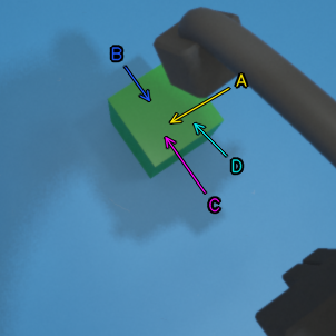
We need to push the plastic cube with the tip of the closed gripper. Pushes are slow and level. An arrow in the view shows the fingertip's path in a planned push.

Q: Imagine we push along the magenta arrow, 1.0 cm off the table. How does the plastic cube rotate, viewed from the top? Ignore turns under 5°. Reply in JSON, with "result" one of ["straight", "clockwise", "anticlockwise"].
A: {"result": "straight"}
